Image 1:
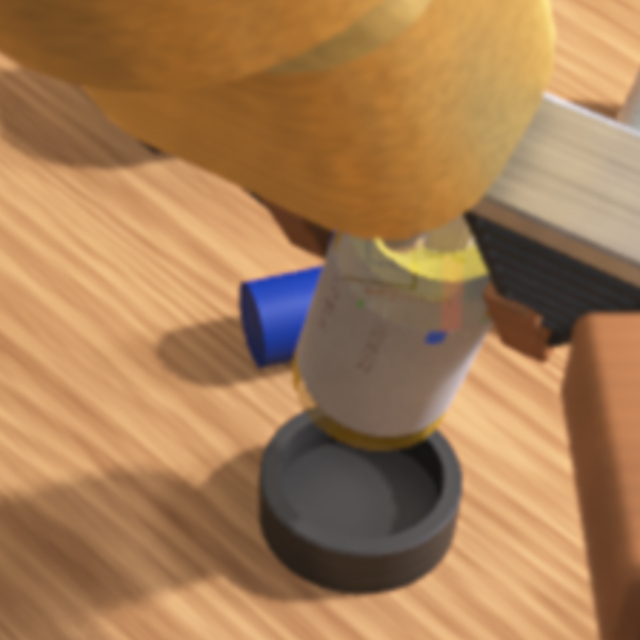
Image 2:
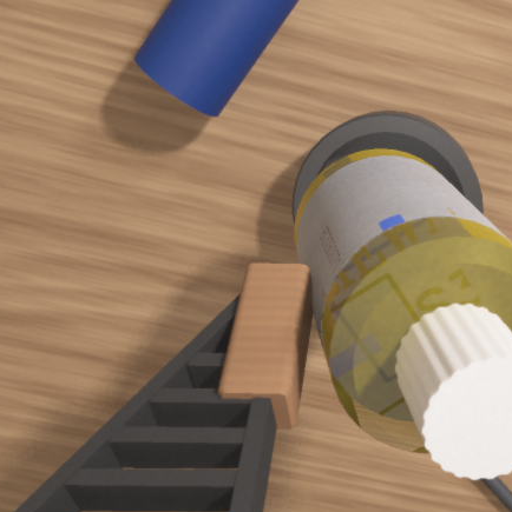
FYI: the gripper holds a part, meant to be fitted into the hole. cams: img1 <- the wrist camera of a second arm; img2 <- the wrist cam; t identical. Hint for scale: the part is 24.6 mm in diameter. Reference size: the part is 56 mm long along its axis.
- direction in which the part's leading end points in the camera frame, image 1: [-0.17, 0.46, 0.87]
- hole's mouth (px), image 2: x=387, y=212
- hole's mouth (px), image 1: x=361, y=472
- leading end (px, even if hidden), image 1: x=369, y=384
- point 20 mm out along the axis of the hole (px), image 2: x=380, y=234
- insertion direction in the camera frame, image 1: [-0.04, 0.66, 0.75]
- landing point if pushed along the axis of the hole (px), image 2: x=384, y=208
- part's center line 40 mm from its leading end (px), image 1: x=432, y=233

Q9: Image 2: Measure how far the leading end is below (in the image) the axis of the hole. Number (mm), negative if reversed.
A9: -1

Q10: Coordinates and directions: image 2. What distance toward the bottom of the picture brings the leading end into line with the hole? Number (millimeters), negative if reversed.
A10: 1

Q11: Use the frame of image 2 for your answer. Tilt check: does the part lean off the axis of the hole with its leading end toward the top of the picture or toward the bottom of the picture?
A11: up

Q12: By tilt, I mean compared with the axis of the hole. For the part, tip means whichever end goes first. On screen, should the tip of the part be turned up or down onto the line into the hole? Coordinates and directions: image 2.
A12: down
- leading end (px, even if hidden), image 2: x=377, y=229
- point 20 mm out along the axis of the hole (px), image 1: x=370, y=386
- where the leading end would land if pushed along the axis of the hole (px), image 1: x=360, y=468
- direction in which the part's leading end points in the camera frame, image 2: [-0.26, -0.41, 0.87]

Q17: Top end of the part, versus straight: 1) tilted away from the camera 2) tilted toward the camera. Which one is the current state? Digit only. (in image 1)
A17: 2

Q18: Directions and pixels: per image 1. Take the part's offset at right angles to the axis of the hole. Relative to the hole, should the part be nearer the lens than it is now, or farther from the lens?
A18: Nearer
